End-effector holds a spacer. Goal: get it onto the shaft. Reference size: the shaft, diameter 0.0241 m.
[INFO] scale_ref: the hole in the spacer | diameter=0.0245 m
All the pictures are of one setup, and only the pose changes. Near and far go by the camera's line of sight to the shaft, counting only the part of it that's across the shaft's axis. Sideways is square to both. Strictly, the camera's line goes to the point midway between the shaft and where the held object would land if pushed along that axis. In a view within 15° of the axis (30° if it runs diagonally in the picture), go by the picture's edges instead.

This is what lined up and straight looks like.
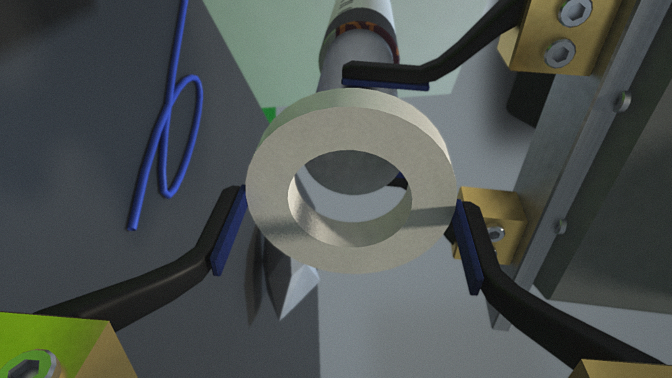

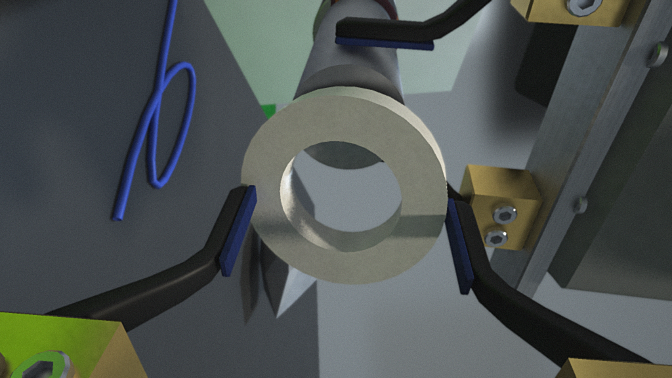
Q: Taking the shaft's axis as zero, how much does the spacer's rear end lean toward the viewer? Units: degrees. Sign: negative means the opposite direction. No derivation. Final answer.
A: 10.4
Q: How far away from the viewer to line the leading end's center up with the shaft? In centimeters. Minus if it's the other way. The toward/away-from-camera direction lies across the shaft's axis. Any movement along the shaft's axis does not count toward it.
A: -1.2
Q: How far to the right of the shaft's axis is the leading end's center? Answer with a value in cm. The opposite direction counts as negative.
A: 0.1

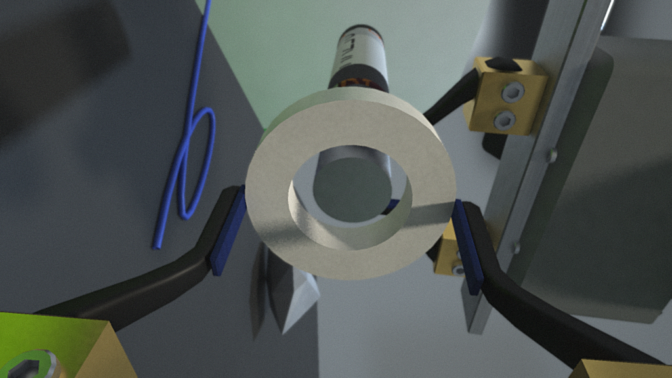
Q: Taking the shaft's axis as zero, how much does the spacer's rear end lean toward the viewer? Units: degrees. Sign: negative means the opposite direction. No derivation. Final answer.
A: 4.1
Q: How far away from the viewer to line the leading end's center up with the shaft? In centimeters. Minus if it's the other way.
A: 2.2

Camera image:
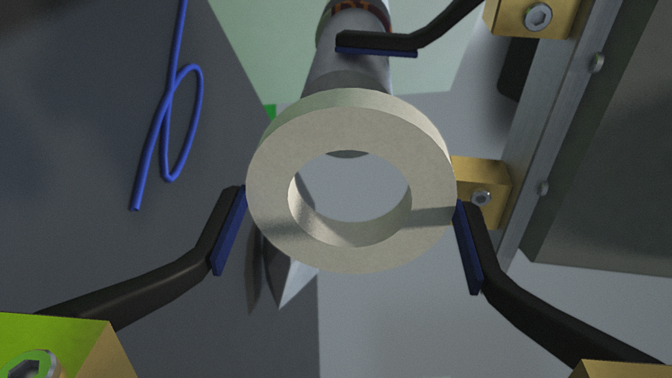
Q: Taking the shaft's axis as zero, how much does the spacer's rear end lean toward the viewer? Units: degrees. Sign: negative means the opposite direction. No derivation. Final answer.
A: 0.0
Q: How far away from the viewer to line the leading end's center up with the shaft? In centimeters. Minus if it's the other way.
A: -0.4
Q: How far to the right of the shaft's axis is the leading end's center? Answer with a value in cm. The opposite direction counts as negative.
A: 0.3

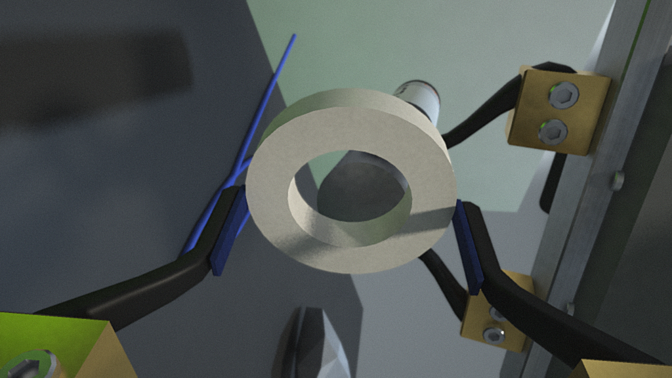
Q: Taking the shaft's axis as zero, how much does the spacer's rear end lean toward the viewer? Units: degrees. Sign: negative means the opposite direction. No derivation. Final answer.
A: -8.7
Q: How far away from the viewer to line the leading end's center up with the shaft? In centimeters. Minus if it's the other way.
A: 1.2

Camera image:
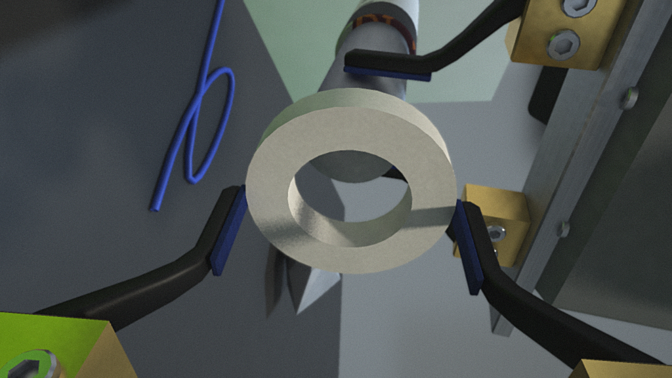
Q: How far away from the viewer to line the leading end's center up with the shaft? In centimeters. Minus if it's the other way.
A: -0.2
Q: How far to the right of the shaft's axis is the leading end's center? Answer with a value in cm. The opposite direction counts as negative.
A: 0.3

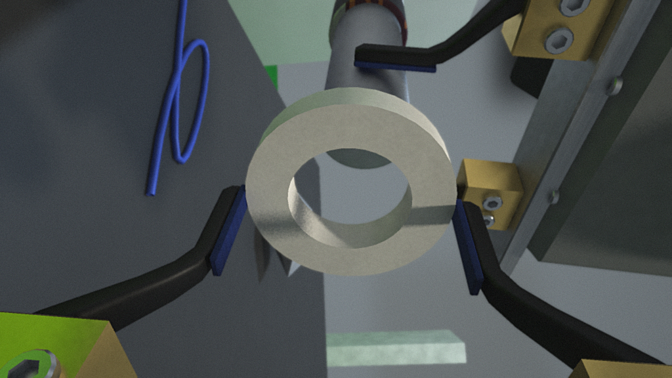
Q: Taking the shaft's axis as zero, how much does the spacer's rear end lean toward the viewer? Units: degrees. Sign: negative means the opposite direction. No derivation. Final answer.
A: 8.2
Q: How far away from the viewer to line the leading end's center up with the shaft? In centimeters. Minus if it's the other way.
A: 0.2
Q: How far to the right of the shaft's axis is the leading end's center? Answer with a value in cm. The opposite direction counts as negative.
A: -0.3
